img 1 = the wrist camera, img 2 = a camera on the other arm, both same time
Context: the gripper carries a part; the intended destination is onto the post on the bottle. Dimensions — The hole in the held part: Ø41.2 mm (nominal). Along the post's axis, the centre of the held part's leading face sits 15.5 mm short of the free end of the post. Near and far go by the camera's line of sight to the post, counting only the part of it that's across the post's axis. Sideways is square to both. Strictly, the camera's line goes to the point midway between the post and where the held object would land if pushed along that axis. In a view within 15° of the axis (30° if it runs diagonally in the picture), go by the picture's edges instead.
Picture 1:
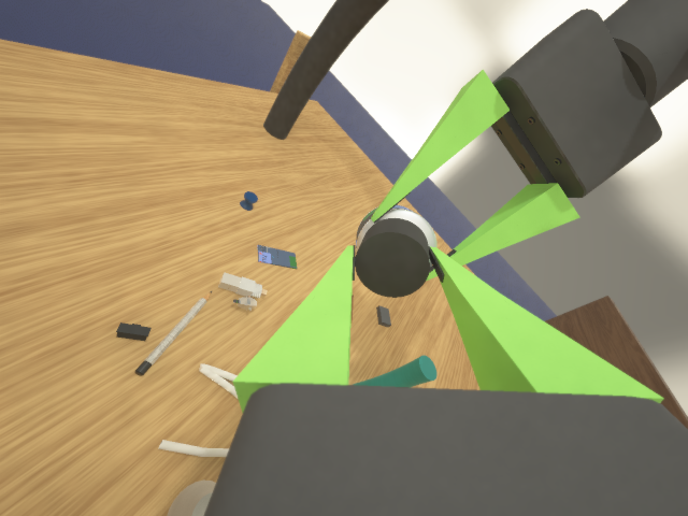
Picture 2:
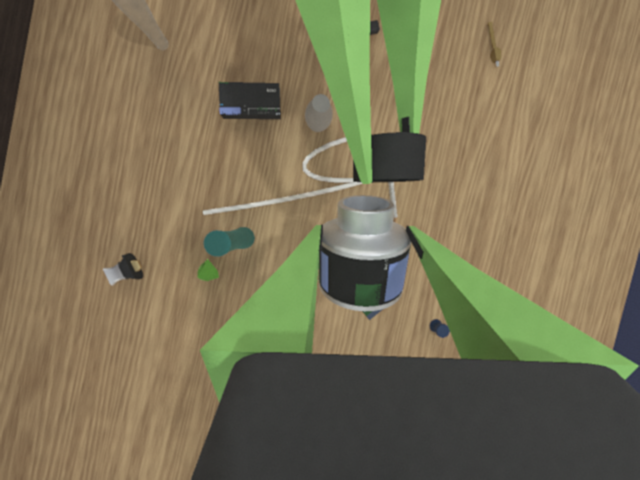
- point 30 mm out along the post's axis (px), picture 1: (407, 270)
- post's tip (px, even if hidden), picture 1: (400, 257)
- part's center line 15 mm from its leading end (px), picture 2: (388, 157)

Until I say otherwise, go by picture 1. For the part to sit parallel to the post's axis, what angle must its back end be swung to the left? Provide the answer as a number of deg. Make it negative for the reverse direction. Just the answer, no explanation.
-15.3

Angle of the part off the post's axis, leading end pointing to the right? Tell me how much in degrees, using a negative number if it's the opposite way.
15.3
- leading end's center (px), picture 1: (394, 249)

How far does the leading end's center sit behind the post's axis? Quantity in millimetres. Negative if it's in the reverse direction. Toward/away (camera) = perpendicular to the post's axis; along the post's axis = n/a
-12.6

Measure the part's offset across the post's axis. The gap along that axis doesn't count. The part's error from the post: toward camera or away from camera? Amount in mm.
Toward camera, 12.6 mm.
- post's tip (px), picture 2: (366, 202)
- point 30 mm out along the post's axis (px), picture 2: (369, 157)

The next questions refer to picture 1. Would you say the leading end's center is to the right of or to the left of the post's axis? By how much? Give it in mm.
1.0 mm left

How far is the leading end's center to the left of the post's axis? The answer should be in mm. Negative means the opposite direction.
1.0
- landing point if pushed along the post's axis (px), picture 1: (391, 243)
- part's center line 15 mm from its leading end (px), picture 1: (392, 259)

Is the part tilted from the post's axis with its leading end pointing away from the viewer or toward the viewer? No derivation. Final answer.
toward

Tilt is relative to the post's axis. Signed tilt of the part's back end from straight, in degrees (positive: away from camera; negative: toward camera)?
+4.1°
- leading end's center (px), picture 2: (387, 181)
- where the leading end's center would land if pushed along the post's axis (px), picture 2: (384, 203)

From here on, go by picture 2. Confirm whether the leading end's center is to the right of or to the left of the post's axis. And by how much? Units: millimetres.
12.6 mm right
